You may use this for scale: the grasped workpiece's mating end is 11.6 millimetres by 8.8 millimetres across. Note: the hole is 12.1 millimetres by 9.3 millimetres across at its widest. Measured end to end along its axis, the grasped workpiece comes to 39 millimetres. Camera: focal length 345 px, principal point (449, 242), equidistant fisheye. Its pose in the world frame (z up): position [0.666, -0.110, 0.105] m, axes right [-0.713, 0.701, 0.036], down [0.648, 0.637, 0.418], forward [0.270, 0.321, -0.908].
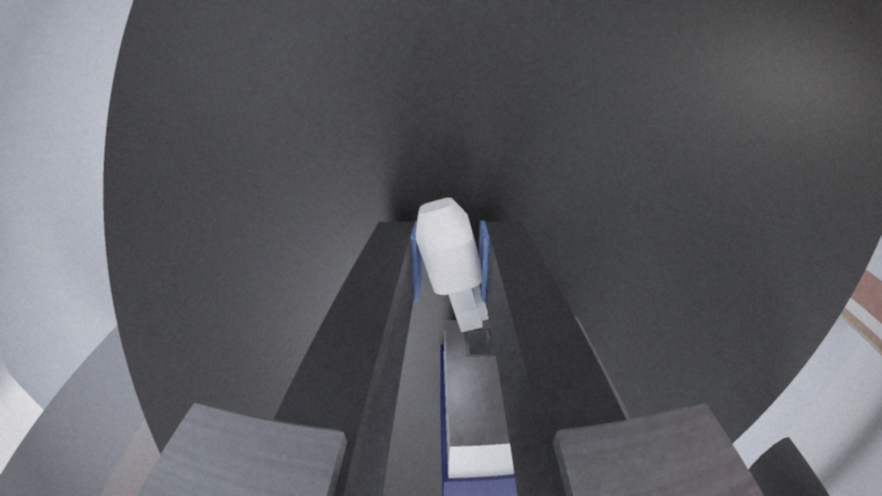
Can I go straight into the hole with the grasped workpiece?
Not yet. Swing the grasped workpiece's back end 17° right, pivoting on its leading end. Shift the grasped workpiece 3.3 mm right and 1.2 mm towards the camera. Then push it straight in.

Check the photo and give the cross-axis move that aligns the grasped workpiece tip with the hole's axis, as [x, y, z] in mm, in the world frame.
[-2.1, 2.2, 1.7]

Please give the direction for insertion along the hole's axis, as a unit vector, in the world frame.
[0.72, 0.70, 0.00]

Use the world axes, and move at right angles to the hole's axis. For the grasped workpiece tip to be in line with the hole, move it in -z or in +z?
+z
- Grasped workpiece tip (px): (471, 319)
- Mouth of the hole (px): (479, 342)
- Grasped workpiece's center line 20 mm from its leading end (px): (454, 265)
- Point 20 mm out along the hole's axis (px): (483, 291)
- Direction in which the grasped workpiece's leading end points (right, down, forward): [0.27, 0.89, 0.37]
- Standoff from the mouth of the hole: 8.5 mm
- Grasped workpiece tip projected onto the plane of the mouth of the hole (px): (469, 339)
